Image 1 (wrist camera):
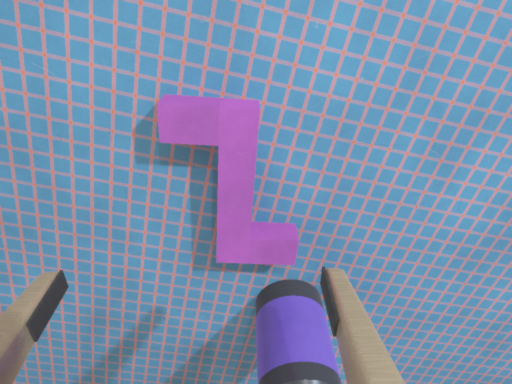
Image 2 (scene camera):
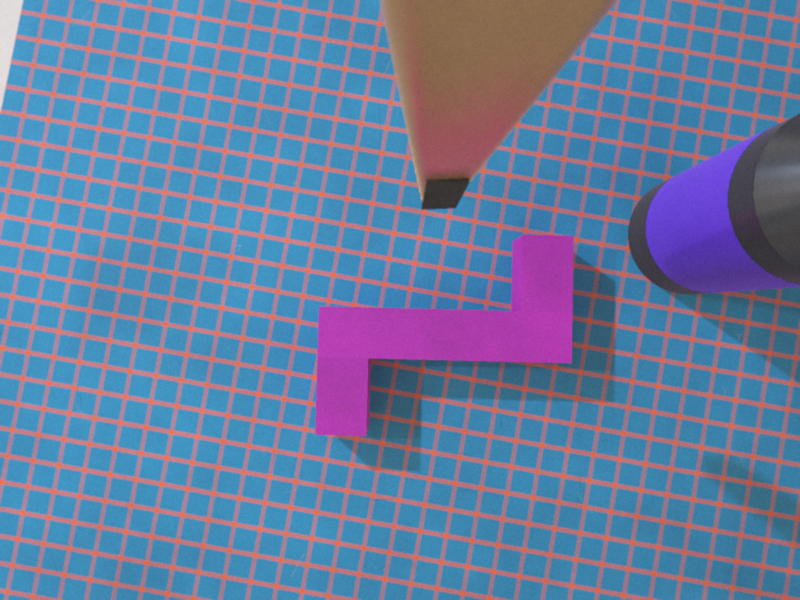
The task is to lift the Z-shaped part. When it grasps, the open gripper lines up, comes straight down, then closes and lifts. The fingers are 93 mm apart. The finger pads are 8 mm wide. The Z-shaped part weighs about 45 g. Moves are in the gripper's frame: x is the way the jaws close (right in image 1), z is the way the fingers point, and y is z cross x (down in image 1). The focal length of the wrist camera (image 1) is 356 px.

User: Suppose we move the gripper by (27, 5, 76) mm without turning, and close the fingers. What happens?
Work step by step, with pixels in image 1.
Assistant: Open fingertips: (176, 186) and (343, 184)
Their height above the table: 7 mm
Way in: clear.
The fingers overlap it by 10 mm from their tips.
Width at the pads: 18 mm
Once gripped, the pads press on it head-on.
Weight: about 45 g
Center of mass: (235, 188), 1 mm horizontally from the middle of where it's gripped
The pads can hold that.
Answer: It's held firmly, and lifts cleanly.
